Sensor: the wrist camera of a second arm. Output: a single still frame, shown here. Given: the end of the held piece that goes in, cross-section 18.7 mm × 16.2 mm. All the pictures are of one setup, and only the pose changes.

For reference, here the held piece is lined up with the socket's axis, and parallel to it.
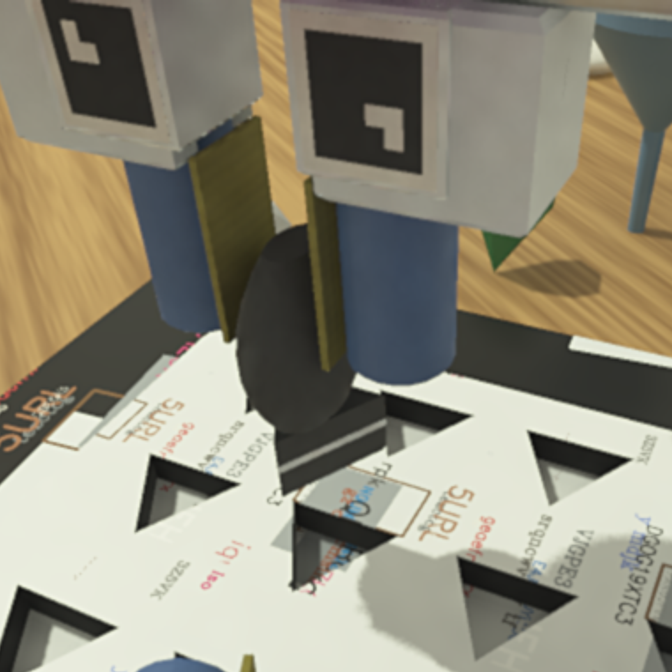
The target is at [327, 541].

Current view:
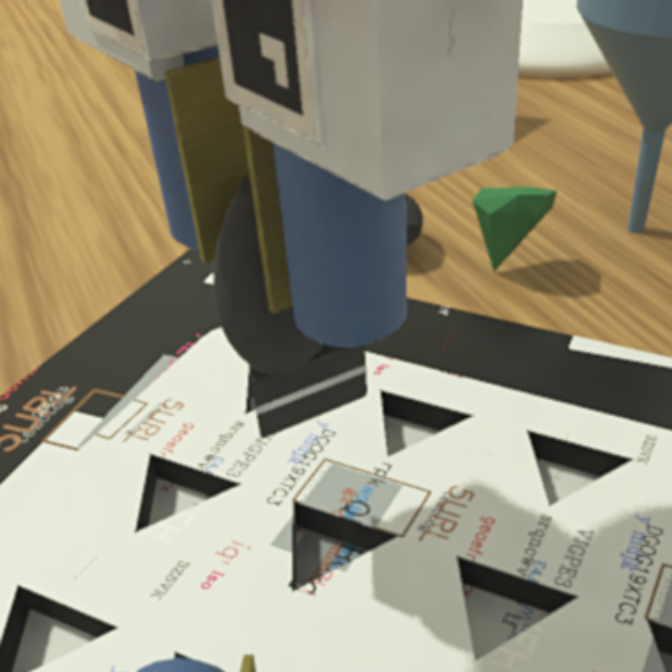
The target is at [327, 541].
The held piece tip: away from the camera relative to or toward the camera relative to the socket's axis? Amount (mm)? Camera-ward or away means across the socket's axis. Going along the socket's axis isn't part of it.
Away, 6.6 mm
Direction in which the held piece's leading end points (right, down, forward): [0.03, 0.72, 0.69]

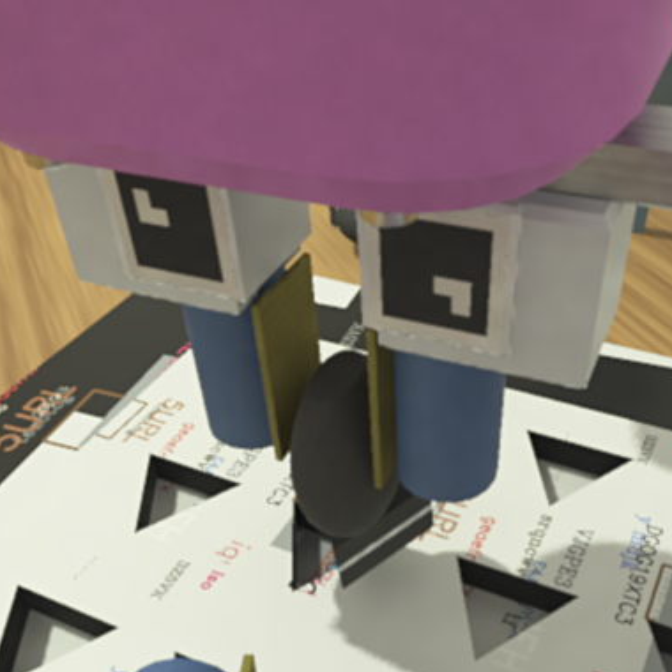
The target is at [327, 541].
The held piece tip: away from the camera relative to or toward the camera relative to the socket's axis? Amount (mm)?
Toward, 4.9 mm
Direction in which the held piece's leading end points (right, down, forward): [0.11, 0.65, 0.75]

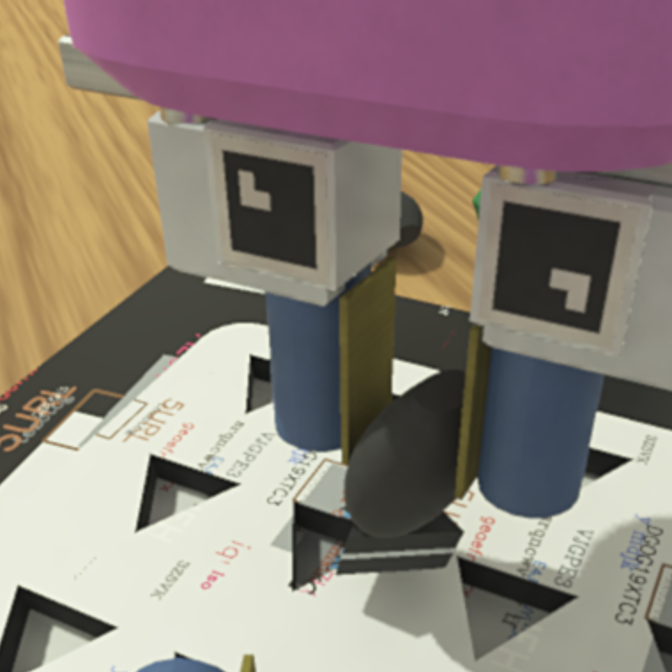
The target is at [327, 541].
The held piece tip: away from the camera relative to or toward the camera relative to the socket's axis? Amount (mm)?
Toward, 6.6 mm
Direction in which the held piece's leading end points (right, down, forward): [-0.24, 0.62, 0.75]

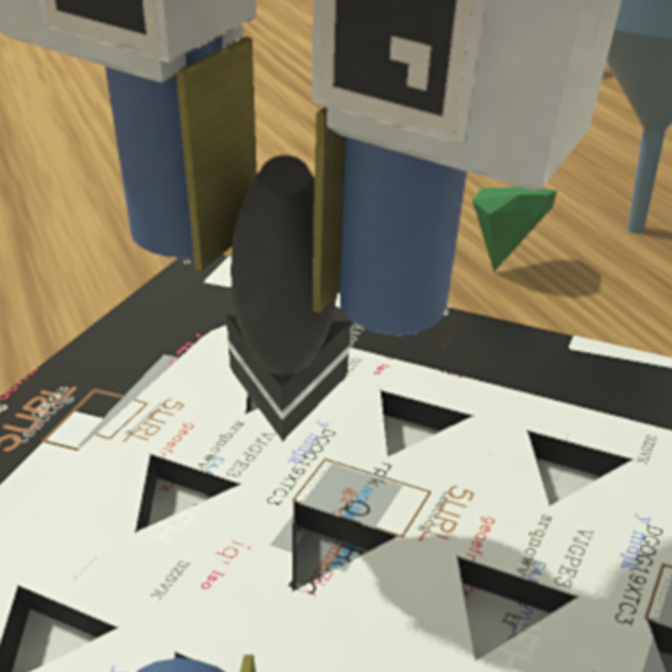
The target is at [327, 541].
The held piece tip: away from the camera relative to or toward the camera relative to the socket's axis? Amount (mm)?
Away, 5.9 mm
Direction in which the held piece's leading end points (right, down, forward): [-0.08, 0.69, 0.72]

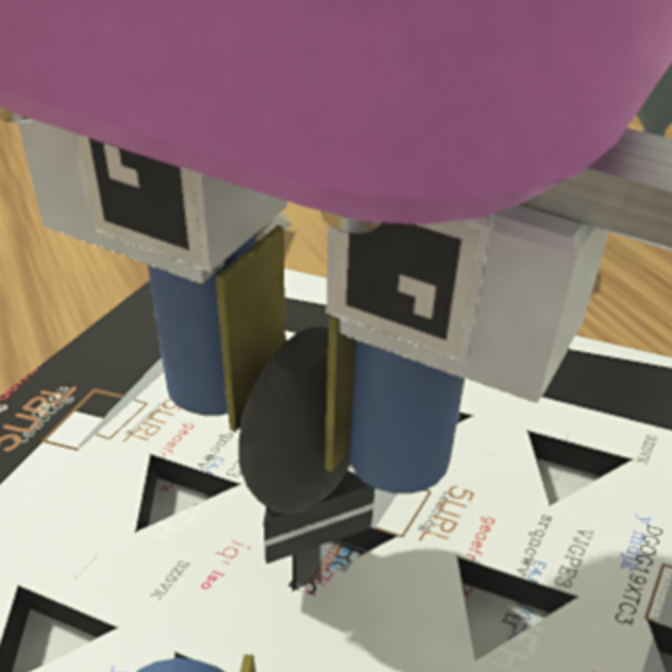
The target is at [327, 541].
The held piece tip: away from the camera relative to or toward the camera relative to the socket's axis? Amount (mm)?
Toward, 2.5 mm
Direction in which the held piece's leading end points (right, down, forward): [-0.07, 0.68, 0.73]
